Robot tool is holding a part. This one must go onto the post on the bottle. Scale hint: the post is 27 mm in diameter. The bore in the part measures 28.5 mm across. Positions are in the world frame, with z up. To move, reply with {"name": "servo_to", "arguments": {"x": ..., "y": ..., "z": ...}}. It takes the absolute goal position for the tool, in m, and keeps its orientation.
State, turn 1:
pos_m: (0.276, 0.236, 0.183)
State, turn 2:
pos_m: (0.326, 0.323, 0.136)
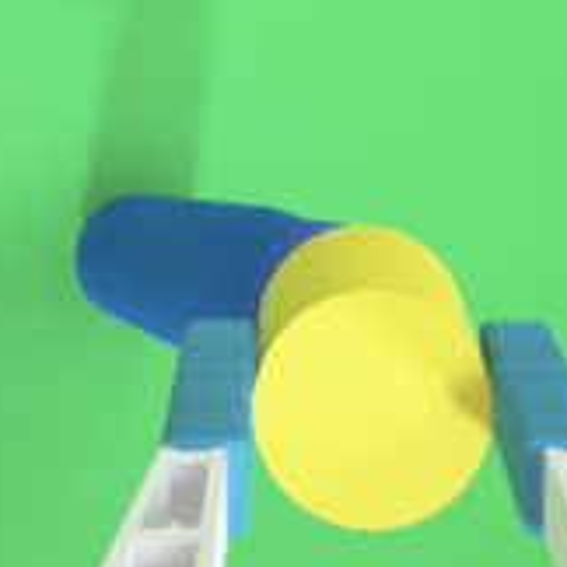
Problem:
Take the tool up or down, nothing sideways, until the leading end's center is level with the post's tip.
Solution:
{"name": "servo_to", "arguments": {"x": 0.326, "y": 0.323, "z": 0.120}}

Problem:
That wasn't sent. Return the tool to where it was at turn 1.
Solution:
{"name": "servo_to", "arguments": {"x": 0.276, "y": 0.236, "z": 0.183}}

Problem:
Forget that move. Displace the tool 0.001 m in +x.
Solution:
{"name": "servo_to", "arguments": {"x": 0.327, "y": 0.323, "z": 0.136}}
